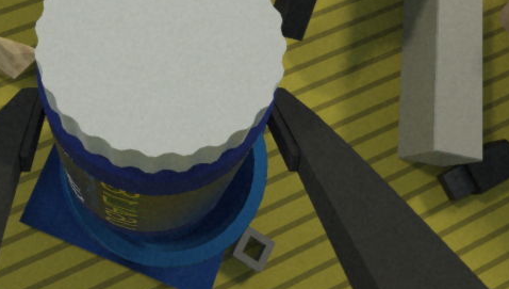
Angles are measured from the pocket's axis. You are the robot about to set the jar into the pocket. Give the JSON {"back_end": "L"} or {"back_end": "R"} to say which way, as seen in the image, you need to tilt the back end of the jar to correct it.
{"back_end": "R"}
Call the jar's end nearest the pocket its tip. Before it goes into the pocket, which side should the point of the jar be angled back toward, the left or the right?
It should be angled back toward the left.
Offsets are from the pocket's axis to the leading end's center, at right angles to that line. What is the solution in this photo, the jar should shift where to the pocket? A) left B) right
B
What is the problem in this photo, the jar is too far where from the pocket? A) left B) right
A
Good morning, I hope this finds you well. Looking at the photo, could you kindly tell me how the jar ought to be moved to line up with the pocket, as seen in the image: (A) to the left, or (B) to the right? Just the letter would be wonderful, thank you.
B
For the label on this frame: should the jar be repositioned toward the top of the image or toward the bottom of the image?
Bottom
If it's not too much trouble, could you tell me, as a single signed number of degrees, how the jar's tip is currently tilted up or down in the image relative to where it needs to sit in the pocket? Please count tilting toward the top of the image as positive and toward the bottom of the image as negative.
-11°
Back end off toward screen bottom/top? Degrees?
Toward screen top, 11°
